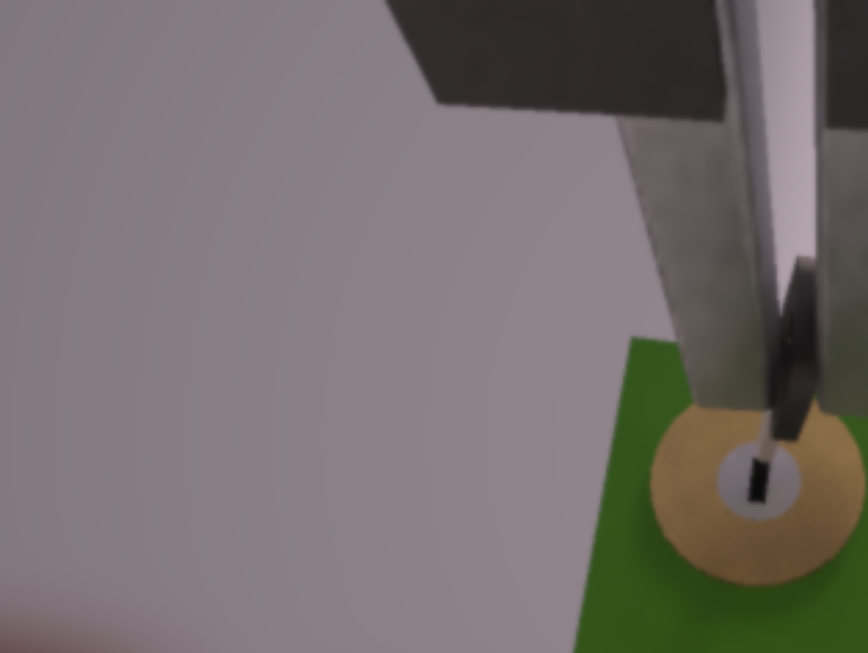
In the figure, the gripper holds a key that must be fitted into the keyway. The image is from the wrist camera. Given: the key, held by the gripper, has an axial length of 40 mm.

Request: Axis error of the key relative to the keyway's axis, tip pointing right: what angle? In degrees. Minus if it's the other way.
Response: -6
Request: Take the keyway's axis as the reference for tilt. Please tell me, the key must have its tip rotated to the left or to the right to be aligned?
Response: To the right.
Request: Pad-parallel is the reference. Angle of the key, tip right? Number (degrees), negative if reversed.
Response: -10
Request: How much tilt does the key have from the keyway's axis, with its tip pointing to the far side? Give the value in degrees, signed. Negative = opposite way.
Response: -2
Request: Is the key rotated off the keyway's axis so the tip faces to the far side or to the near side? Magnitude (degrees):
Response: near side, 2°
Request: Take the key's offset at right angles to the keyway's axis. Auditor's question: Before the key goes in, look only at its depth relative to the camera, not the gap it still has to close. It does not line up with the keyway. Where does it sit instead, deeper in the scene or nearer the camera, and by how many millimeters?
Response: Deeper in the scene, 3.0 mm
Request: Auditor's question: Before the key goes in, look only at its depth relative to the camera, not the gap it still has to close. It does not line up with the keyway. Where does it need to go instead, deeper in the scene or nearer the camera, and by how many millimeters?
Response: Nearer the camera, 3.0 mm
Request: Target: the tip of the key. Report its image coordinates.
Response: [763, 448]
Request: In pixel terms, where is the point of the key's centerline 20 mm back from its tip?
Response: [784, 388]
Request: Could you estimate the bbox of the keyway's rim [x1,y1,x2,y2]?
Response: [746, 457, 771, 503]
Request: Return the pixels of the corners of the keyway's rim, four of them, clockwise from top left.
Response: [752, 457], [771, 459], [765, 503], [746, 501]
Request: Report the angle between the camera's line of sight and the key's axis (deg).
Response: 24°
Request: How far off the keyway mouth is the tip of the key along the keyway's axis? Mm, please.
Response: 5.2 mm
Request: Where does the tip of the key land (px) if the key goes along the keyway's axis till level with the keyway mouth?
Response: [762, 461]
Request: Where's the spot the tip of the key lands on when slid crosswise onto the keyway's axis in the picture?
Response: [759, 468]
